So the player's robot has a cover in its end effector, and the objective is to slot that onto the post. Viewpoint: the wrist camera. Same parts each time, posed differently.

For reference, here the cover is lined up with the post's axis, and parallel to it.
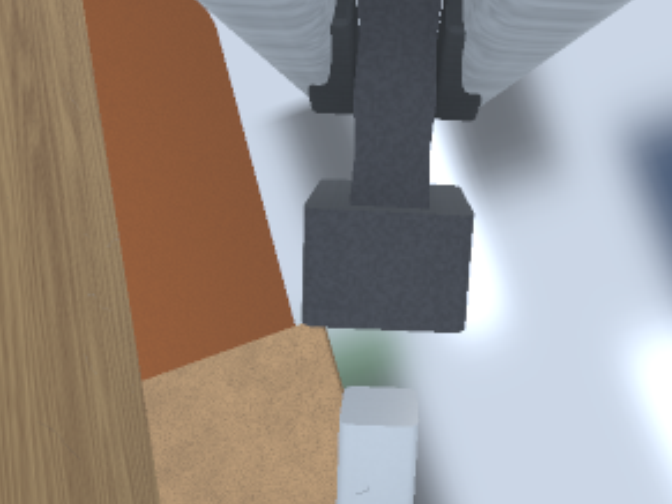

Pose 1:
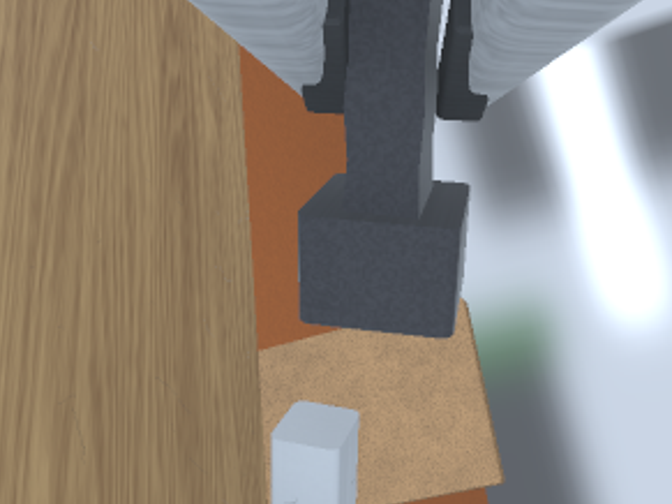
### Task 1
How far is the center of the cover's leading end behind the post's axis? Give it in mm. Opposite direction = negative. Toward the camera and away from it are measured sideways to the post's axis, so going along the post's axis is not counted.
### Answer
-1.0
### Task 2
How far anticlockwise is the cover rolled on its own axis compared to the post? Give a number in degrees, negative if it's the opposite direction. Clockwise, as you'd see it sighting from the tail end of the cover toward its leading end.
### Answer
5

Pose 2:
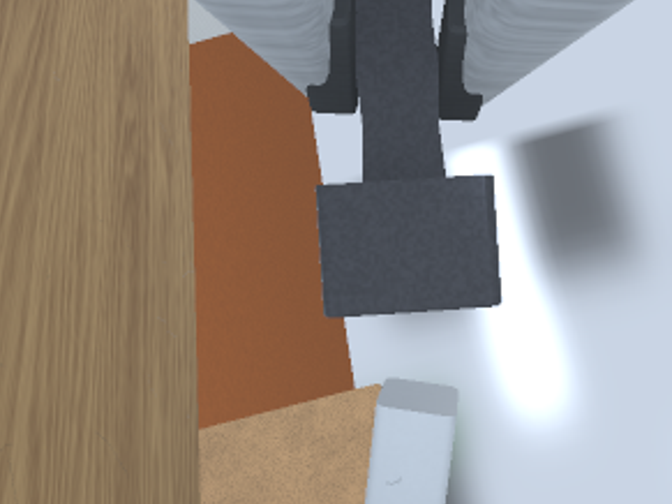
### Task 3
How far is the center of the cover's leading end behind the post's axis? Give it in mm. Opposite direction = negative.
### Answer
-6.1
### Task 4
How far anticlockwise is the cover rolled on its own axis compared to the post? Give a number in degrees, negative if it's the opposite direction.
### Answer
8

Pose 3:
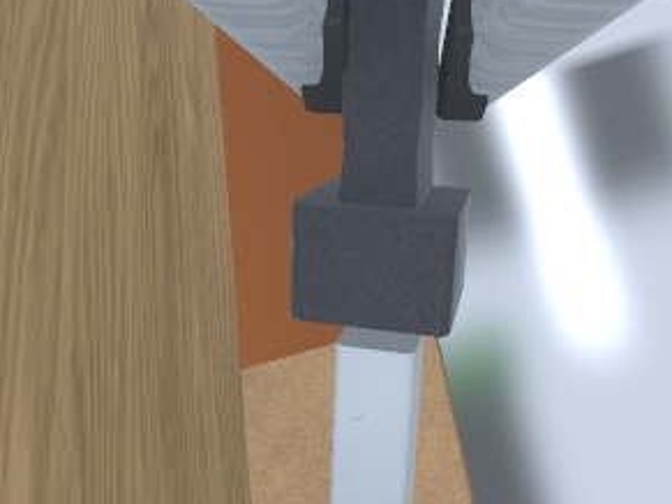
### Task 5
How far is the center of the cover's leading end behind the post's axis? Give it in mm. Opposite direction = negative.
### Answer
-0.2
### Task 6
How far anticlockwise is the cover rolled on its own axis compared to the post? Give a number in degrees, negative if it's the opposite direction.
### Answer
0

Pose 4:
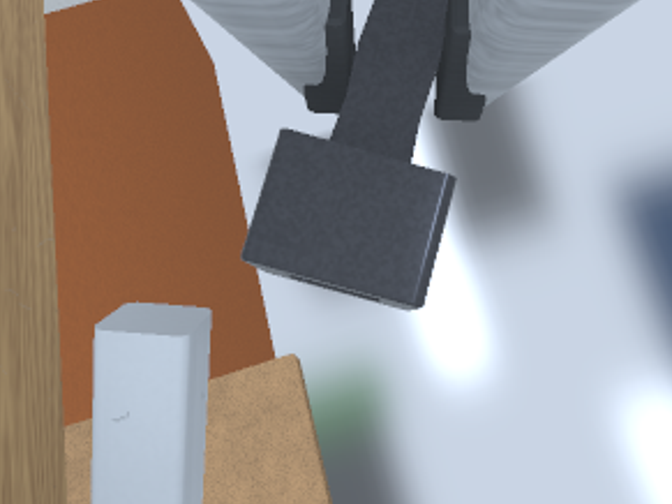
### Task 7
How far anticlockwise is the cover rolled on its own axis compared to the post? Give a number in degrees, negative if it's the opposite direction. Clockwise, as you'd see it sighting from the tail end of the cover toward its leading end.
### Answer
0

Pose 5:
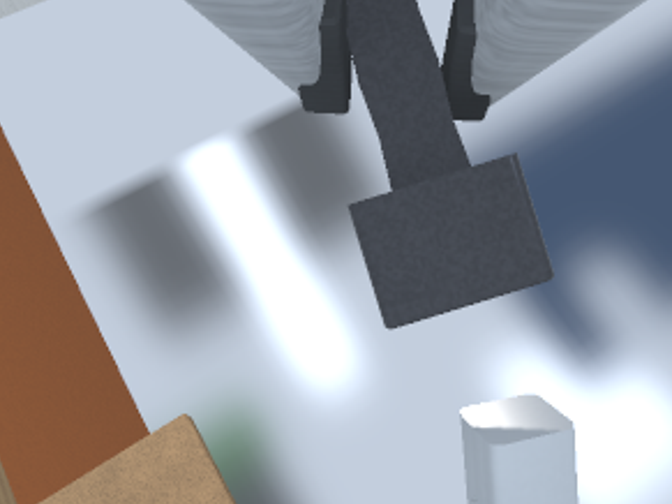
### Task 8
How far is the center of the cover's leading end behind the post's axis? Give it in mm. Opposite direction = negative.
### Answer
6.8
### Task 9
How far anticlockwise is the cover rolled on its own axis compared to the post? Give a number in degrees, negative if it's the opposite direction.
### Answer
-16

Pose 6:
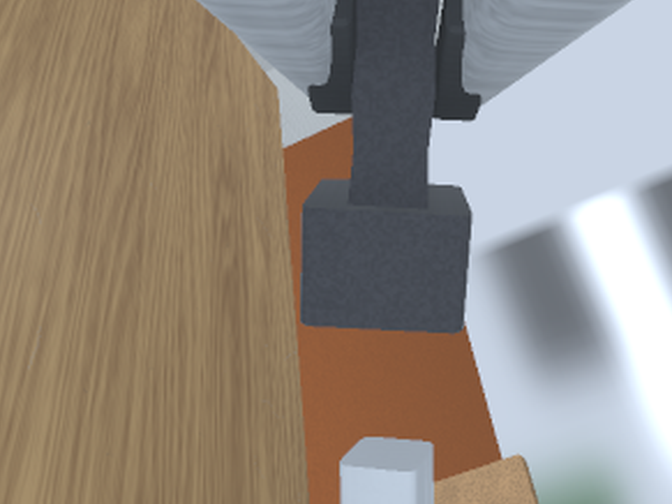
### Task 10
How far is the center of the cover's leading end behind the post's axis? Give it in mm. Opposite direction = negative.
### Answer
-0.1
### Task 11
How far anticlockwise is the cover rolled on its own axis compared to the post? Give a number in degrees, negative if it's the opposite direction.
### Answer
17

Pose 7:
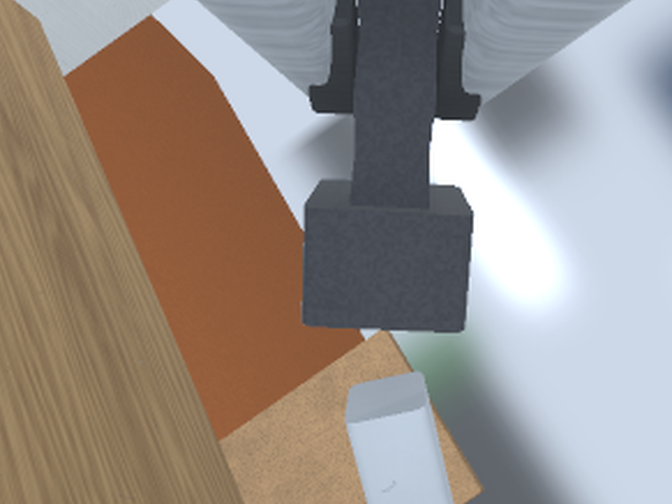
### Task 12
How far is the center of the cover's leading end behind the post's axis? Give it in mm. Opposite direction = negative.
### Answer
3.2
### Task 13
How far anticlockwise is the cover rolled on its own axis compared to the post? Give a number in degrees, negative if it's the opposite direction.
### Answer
0
